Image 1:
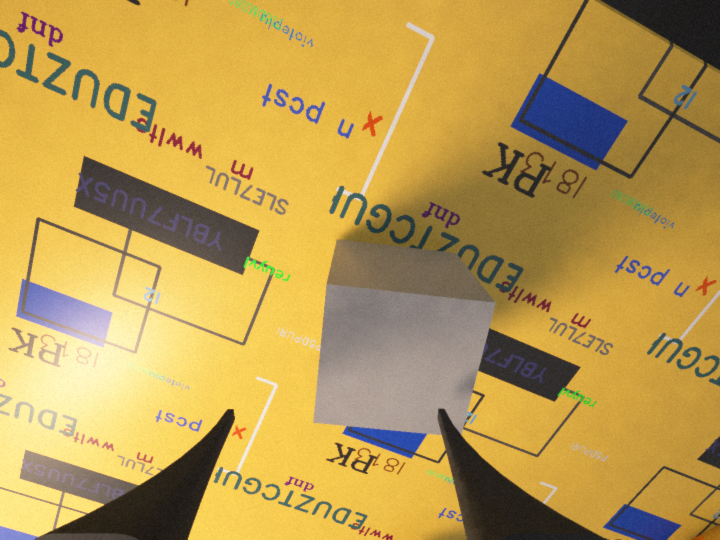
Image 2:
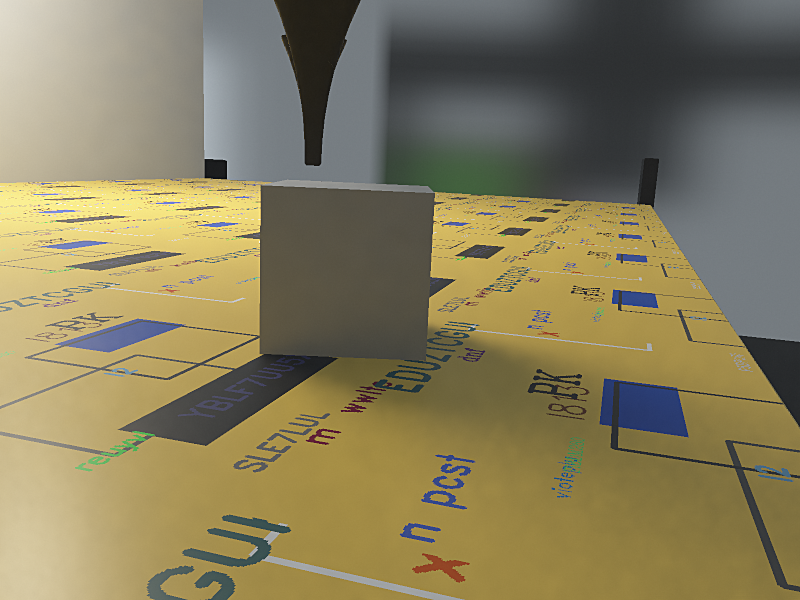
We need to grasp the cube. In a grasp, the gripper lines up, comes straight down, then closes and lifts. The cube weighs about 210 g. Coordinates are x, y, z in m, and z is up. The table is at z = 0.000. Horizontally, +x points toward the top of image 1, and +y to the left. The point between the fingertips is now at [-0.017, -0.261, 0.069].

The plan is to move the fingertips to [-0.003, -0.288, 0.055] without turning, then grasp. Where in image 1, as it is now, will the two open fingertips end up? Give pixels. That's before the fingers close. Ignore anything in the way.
[306, 362] and [498, 362]

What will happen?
It's held firmly, and lifts cleanly.
